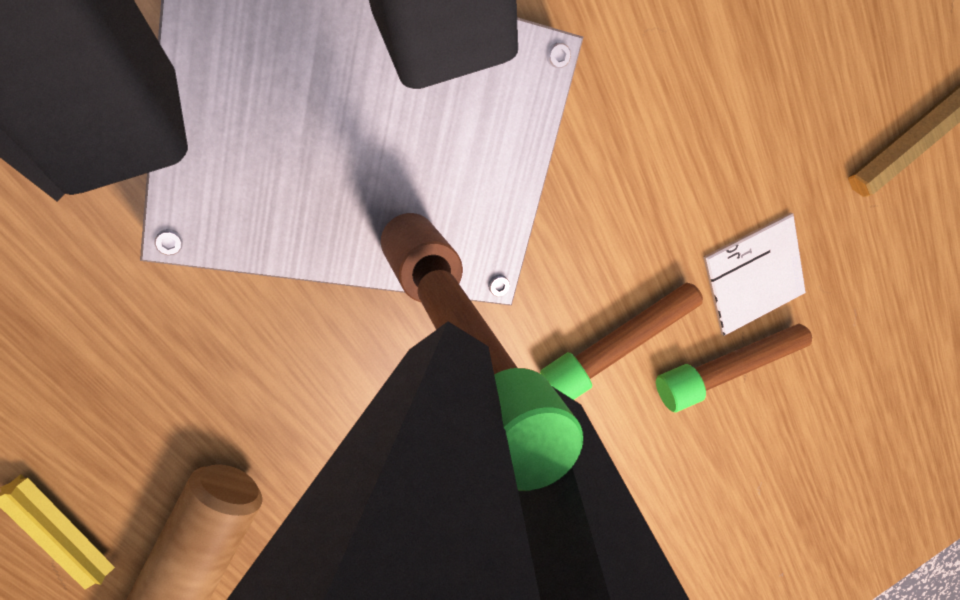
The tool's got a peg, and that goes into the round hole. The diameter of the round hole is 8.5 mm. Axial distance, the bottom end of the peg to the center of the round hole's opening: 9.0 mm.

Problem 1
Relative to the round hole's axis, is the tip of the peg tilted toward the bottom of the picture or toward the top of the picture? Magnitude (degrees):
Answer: up, 2.5 degrees

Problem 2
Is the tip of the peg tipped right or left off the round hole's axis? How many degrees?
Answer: left, 0.2 degrees

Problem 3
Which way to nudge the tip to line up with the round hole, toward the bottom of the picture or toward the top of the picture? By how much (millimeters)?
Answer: down, 0.5 mm
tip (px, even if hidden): (436, 287)
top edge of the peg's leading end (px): (436, 273)
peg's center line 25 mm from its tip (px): (472, 345)
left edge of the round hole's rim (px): (412, 275)
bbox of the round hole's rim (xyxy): [412, 254, 451, 292]
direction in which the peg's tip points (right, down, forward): [-0.30, -0.41, 0.86]
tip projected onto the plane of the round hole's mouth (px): (426, 272)
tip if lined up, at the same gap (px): (442, 288)
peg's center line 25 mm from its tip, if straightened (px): (472, 340)
